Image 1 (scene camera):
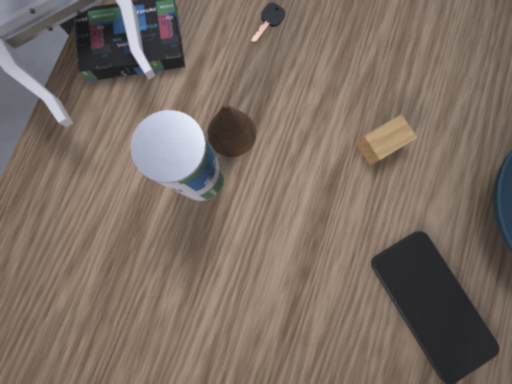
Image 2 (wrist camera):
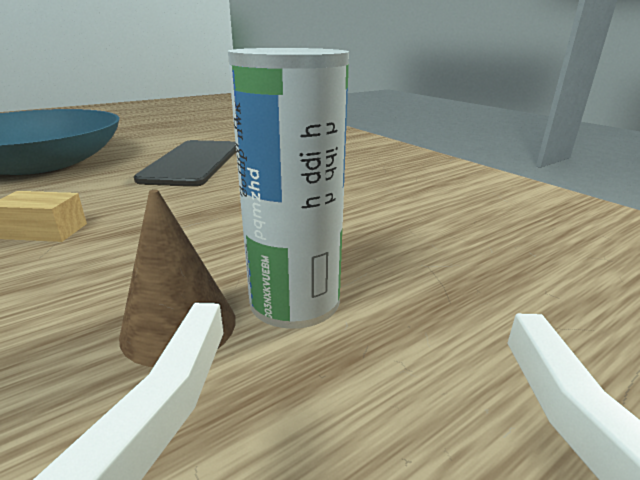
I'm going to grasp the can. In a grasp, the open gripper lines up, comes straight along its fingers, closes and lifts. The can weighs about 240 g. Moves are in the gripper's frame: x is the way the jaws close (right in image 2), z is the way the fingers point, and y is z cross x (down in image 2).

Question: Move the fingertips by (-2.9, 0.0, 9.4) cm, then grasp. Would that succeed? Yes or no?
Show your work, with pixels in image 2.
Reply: Open fingertips: (212, 201) and (382, 205)
Their height above the table: 6.5 cm
Way in: clear.
The fingers overlap it by 1.9 cm from their tips.
Width at the pads: 5.0 cm
Once gripped, the pads press on it about 20° from head-on.
Weight: about 240 g
Center of mass: (292, 193)
The pads can hold that.
Answer: Yes

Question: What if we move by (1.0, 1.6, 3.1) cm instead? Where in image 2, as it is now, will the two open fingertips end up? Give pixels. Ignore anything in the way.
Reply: (273, 301) and (498, 309)

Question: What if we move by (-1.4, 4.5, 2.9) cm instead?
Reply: (216, 359) and (425, 367)

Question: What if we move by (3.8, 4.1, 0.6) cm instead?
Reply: (343, 402) and (589, 412)

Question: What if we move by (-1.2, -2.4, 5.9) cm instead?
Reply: (223, 179) and (438, 184)

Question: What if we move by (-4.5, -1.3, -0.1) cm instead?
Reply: (62, 281) and (360, 290)

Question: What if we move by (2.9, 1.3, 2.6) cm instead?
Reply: (321, 305) and (557, 313)

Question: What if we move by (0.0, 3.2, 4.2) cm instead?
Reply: (254, 317) and (457, 324)
